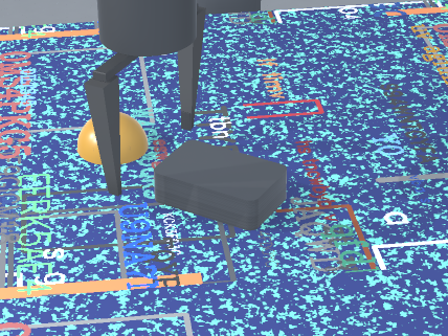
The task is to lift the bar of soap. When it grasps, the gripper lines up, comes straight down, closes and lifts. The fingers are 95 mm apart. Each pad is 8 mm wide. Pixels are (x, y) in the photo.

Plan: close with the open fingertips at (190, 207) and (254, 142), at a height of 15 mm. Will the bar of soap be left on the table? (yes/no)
no
